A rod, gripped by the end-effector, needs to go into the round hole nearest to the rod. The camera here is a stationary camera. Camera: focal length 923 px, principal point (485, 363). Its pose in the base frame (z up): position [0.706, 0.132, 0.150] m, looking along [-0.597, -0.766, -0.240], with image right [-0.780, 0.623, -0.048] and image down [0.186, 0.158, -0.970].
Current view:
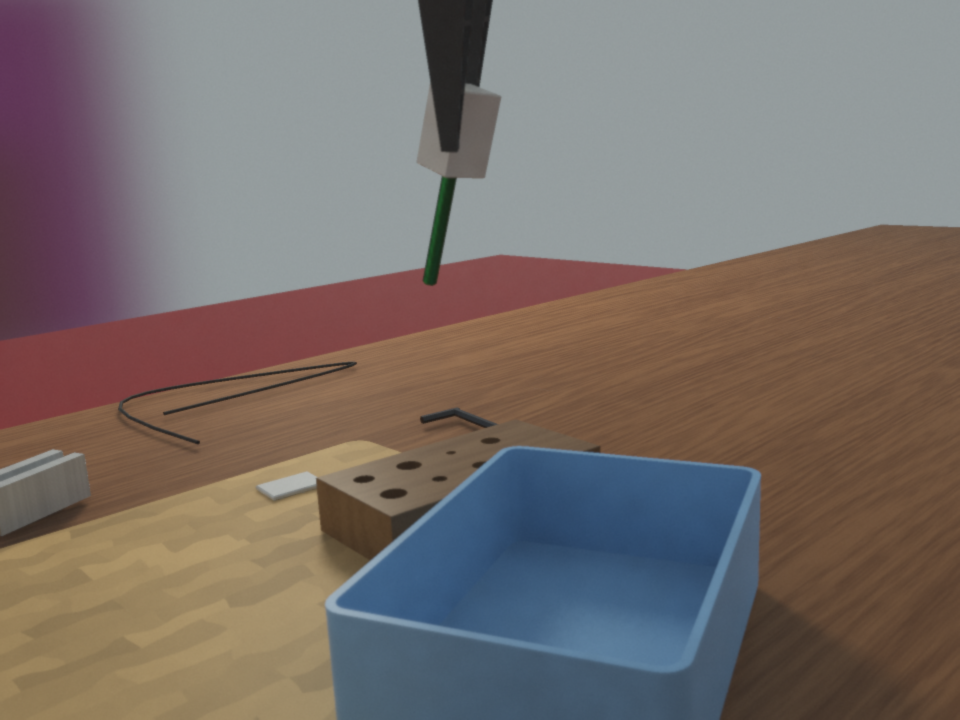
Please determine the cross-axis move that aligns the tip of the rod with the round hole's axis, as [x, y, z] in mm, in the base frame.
[0.5, -0.6, 0.0]

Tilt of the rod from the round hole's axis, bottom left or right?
left

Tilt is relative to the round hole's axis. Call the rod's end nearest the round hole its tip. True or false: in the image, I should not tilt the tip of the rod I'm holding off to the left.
True

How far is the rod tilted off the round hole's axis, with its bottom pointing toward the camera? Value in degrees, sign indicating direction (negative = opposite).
-11

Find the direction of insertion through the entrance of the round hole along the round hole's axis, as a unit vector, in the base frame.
[0.00, 0.00, -1.00]
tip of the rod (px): (429, 283)
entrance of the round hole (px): (439, 478)
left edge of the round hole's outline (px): (431, 479)
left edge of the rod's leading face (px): (424, 283)
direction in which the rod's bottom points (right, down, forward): [-0.20, 0.90, 0.39]
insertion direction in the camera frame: [0.05, 0.97, 0.24]
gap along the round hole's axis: 75.7 mm
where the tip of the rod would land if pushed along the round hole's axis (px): (441, 478)
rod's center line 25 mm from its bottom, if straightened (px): (424, 214)
